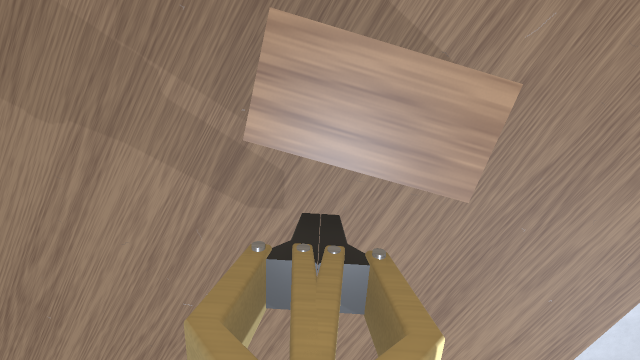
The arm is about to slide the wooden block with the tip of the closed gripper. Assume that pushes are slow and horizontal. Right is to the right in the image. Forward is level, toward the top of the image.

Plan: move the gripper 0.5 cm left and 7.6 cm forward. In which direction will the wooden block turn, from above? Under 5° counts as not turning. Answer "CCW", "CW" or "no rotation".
CW

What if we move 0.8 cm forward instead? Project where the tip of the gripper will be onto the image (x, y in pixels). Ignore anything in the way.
(319, 217)

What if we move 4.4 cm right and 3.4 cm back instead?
(408, 296)

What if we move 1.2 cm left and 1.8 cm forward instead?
(293, 196)

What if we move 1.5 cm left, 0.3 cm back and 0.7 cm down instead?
(288, 231)
